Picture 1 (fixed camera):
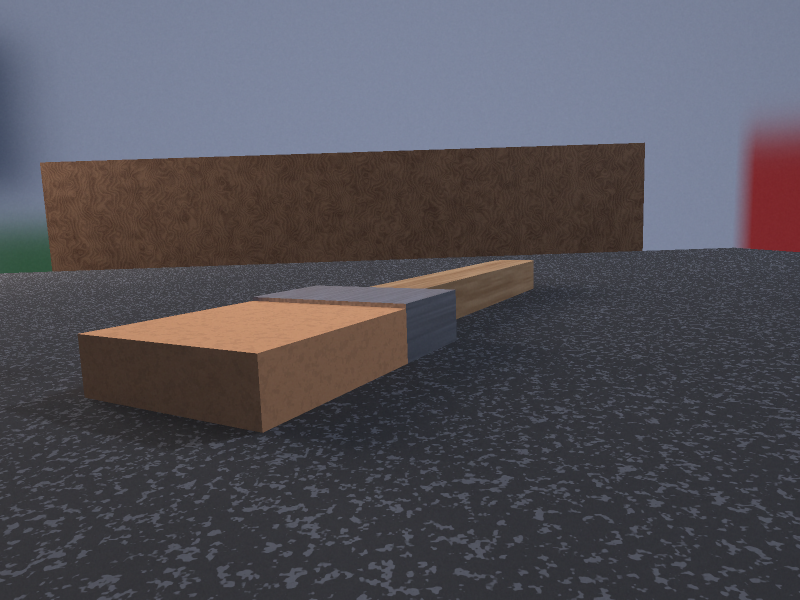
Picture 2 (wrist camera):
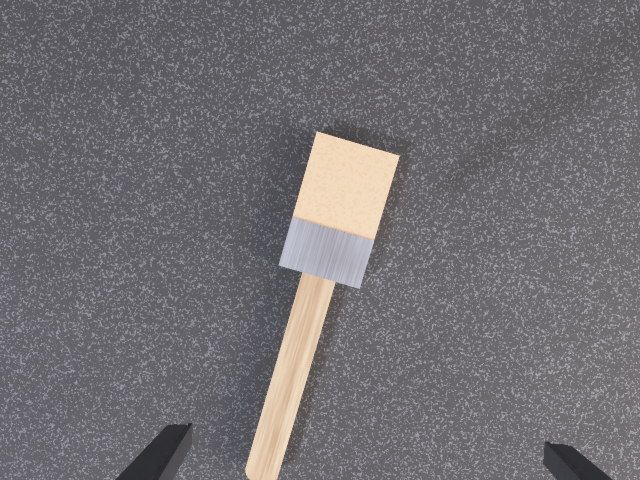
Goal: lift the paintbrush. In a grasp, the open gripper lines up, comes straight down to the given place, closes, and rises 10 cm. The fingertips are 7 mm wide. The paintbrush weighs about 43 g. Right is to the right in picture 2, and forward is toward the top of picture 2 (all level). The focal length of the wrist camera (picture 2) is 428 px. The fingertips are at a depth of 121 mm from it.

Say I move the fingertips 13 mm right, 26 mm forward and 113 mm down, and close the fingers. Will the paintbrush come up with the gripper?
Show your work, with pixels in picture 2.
Open fingertips: (279, 276) and (463, 285)
Their height above the table: 3 mm
Way in: clear.
The fingers overlap it by 10 mm from their tips.
Width at the pads: 32 mm
Once gripped, the pads press on it about 10° from head-on.
Weight: about 43 g
Center of mass: (317, 282), 9 mm horizontally from the middle of where it's gripped
The pads can hold that.
Answer: Yes

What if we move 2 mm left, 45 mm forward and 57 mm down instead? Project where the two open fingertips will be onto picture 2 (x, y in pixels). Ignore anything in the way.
(228, 253) and (471, 265)
